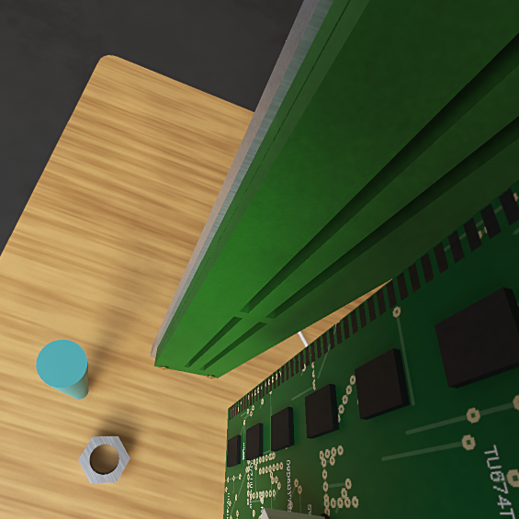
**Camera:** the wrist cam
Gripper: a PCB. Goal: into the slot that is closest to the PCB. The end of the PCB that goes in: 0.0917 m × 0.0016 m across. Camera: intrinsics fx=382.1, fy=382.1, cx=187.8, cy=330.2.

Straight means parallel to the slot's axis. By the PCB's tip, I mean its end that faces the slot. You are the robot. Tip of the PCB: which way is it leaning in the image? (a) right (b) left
b
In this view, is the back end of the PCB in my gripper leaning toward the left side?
No
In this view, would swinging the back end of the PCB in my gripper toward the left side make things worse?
No
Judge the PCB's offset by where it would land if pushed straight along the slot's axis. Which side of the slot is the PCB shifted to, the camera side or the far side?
The camera side, 1.4 mm.
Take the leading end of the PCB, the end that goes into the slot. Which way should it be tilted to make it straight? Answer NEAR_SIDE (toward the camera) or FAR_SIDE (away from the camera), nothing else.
NEAR_SIDE
